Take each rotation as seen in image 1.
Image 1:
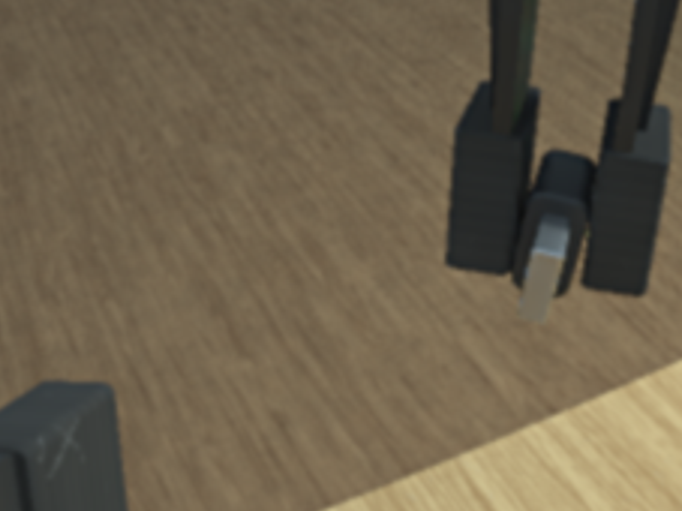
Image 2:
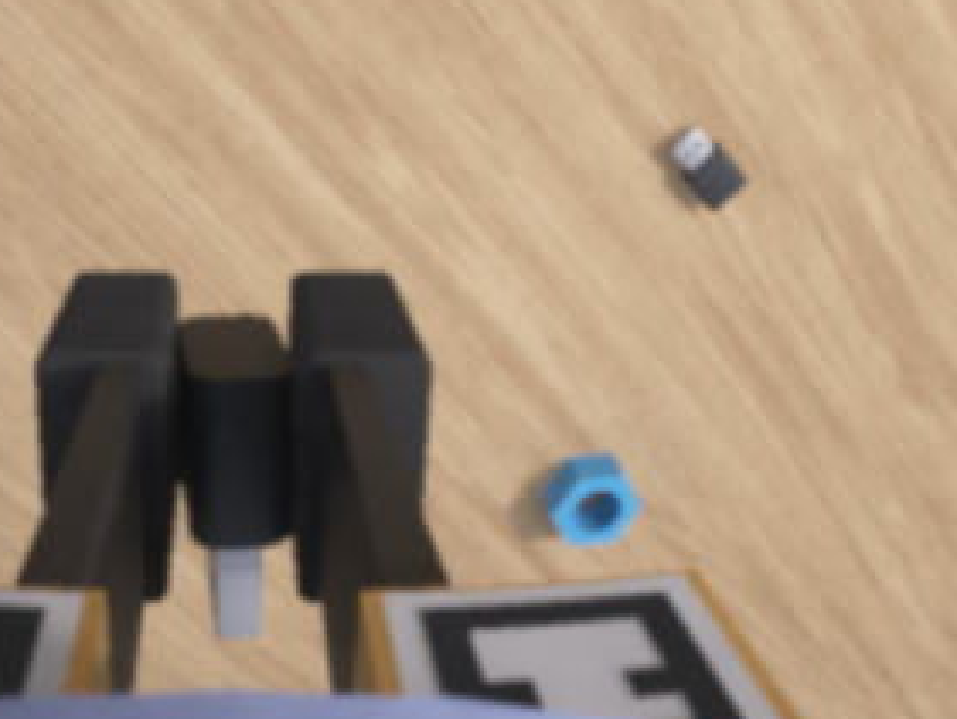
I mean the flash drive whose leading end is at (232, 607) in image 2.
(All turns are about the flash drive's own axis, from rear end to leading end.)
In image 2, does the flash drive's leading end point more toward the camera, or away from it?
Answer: Away
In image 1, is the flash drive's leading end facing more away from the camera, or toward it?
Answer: Toward
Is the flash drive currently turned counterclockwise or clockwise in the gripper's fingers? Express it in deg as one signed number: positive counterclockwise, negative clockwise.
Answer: -6
